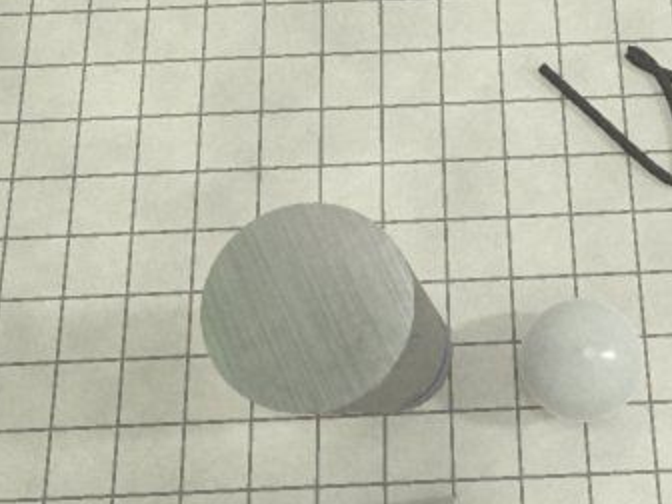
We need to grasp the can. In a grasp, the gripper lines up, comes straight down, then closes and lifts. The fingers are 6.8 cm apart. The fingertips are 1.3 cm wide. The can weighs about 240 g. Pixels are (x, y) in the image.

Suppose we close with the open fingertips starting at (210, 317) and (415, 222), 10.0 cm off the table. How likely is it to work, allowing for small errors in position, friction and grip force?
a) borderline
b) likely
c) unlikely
a
